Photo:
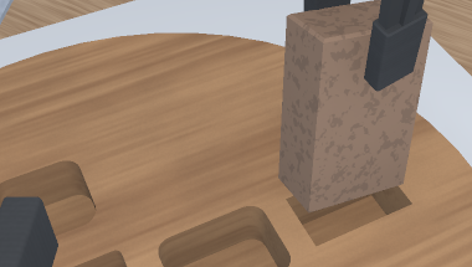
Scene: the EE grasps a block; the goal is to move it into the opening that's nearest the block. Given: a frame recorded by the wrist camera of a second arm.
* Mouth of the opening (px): [348, 201]
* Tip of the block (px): [340, 183]
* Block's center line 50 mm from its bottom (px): [355, 56]
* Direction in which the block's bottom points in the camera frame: [-0.03, 0.83, 0.56]
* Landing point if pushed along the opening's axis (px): [339, 193]
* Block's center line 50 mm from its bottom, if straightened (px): [354, 82]
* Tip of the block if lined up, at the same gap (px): [350, 190]
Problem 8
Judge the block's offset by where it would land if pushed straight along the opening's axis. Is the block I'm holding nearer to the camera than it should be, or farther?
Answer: It's farther than it should be.
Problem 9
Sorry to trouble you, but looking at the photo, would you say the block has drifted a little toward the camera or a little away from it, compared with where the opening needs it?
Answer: away
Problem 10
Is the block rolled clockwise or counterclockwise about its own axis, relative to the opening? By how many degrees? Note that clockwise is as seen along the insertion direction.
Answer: 0°
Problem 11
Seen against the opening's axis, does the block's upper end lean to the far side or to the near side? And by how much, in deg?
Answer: Far side, 16°
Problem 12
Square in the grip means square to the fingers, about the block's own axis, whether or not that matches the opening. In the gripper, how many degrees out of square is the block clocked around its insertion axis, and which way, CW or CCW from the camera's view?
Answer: 9° CW
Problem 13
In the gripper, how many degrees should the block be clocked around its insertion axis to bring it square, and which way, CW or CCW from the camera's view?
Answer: 9° CCW
